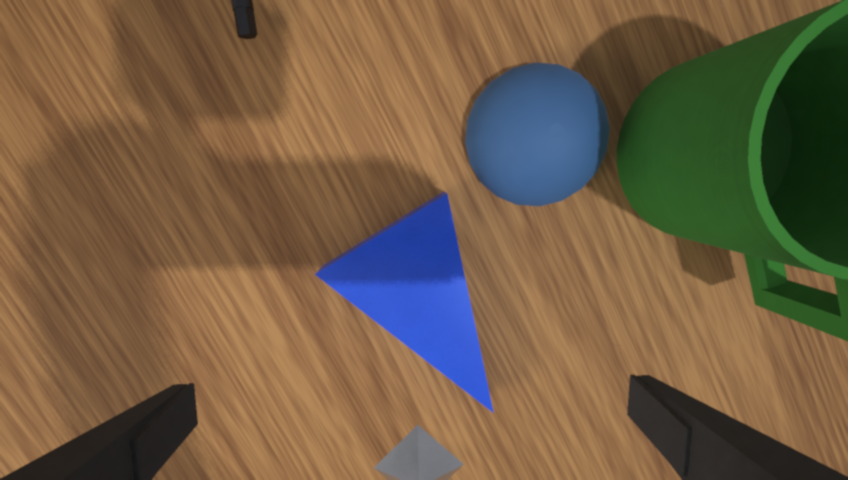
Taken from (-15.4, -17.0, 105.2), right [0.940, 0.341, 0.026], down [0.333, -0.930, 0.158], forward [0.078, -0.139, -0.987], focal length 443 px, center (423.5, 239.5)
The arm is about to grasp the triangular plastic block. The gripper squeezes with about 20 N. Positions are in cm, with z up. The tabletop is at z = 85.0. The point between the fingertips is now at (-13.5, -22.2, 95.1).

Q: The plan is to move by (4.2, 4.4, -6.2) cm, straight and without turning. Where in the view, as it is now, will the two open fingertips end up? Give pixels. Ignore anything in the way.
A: (419, 247) and (697, 243)

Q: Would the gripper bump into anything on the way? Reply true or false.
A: true
